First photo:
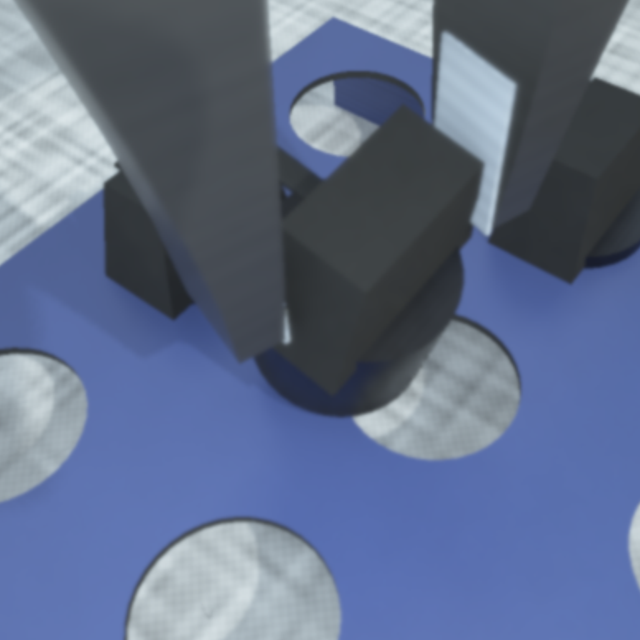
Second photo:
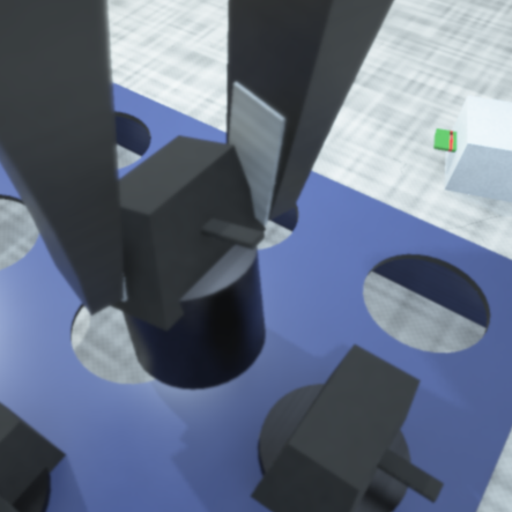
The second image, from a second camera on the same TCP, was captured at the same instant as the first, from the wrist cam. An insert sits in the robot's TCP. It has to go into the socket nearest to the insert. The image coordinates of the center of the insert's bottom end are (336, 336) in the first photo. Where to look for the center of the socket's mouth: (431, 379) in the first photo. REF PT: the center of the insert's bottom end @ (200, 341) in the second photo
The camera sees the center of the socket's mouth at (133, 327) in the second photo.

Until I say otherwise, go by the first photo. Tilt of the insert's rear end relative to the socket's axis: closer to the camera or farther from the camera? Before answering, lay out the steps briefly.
If it were straight, the insert would be seen about 37° from end-on
It's seen about 25° from end-on
Its rear end leans 37 - 25 = 12° closer to the camera, so its bottom points farther from the camera
Final answer: Closer

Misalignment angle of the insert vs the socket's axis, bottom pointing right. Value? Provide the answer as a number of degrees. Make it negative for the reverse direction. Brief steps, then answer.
Bottom at (336, 336)
30 mm back along its center line: (369, 241)
If it were straight, that would be at (330, 199)
The difference has a component of 40.9 px right
At about 7.8 px/mm, that's 40.9 / 7.8 = 5.2 mm
Its rear end leans asin(5.2 / 30) = 10° that way, so its bottom points left
Final answer: -10

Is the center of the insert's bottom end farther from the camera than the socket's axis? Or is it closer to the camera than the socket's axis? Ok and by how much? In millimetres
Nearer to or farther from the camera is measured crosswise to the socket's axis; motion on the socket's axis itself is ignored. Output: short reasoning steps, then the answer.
The first photo: bottom at (336, 336), socket at (431, 379)
The second photo: bottom at (200, 341), socket at (133, 327)
Let g be the gap along the axis, d the offset away from the first photo's camera, and s the offset to the right in the first photo
s ≈ -15.2 mm
In the first photo it looks 5.1 mm out along the axis: 0.56 g + 0.83 d + 0.09 s = 5.1
In the second photo it looks -4.5 mm out along the axis: 0.55 g - 0.82 d + 0.15 s = -4.5
Solving: g = 3.8 mm, d = 5.2 mm
Final answer: Farther, 5.2 mm
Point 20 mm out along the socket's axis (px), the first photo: (440, 300)
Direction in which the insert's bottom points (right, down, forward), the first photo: [-0.15, 0.41, 0.90]
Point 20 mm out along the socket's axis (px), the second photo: (126, 272)
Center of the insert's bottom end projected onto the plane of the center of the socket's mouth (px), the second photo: (199, 350)
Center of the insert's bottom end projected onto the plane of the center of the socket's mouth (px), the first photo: (337, 350)

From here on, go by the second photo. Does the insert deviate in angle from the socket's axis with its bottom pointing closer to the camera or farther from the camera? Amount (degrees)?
Closer, 13°

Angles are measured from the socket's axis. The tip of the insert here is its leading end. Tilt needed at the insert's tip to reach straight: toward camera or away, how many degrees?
Away, 13°
